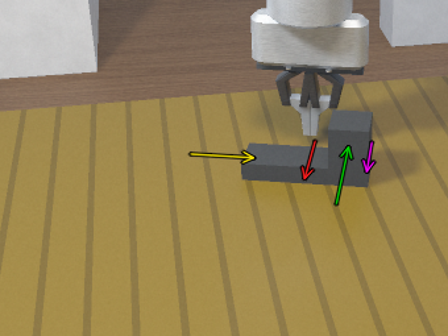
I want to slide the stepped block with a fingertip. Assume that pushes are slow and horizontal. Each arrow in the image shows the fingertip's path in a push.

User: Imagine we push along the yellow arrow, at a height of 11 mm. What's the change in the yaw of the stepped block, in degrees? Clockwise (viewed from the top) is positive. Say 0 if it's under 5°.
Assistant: 0

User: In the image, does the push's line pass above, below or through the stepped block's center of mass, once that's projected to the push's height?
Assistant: Through it

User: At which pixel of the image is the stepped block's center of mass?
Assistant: (325, 154)

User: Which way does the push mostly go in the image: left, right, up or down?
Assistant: right

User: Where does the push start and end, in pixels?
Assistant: From (190, 154) to (253, 157)
